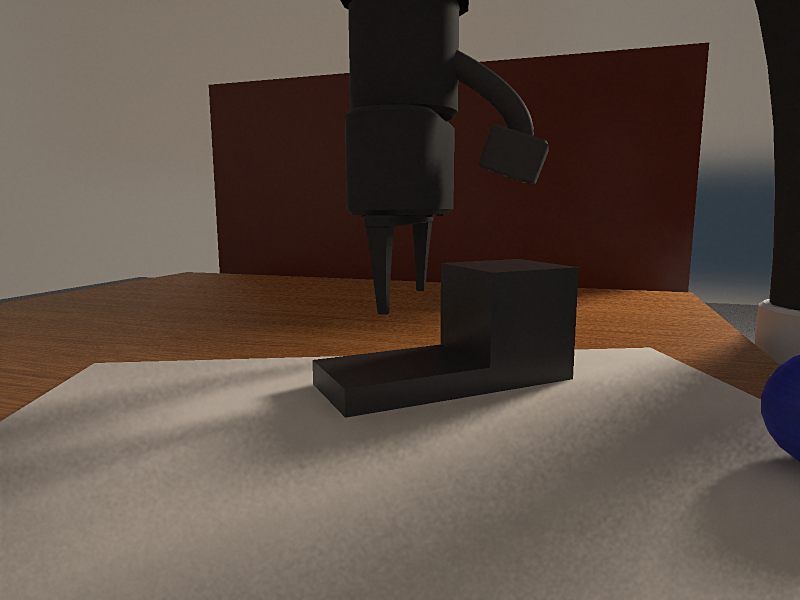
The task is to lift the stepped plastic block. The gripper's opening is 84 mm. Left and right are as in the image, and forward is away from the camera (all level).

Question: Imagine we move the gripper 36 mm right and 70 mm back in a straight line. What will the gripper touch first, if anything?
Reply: The stepped plastic block
